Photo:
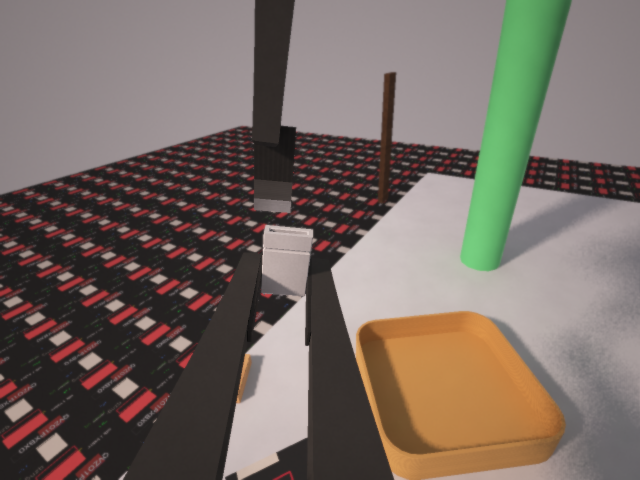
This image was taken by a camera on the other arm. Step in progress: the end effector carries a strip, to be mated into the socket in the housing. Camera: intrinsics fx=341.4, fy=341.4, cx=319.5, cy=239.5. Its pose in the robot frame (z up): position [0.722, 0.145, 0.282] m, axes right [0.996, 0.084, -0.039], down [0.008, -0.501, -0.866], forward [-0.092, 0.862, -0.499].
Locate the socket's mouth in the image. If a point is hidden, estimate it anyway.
(288, 231)
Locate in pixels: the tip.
(272, 210)
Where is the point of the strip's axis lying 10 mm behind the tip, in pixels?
(273, 180)
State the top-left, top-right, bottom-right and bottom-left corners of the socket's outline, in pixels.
(270, 227), (307, 231), (307, 234), (269, 230)
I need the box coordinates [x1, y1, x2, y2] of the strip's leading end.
[254, 208, 290, 213]
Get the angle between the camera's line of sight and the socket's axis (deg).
61
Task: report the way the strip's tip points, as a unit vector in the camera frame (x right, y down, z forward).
[-0.11, 0.78, 0.61]
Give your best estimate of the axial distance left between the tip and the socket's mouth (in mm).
6.2
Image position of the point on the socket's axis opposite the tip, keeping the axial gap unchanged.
(290, 212)
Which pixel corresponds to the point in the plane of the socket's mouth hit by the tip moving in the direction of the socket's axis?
(271, 229)
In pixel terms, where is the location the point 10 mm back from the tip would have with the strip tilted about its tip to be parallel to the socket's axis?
(274, 178)
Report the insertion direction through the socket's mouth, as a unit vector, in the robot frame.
[-0.16, -0.01, -0.99]
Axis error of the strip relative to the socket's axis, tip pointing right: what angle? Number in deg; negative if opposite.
1
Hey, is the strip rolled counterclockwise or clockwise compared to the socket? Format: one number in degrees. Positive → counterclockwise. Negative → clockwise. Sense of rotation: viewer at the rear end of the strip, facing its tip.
0
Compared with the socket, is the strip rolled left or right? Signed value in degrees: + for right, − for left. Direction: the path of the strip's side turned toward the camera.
0
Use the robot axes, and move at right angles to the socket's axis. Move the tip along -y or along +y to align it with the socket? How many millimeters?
0.4 mm +y
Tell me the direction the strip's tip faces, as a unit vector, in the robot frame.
[-0.16, 0.12, -0.98]
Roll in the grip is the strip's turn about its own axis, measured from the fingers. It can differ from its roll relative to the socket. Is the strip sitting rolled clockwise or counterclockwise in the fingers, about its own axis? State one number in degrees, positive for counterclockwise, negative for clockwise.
-3
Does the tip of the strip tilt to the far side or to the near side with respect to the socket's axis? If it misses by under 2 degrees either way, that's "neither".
Far side
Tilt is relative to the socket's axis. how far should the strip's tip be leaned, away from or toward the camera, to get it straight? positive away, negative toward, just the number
-7°
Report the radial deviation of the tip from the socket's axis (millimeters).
5.4
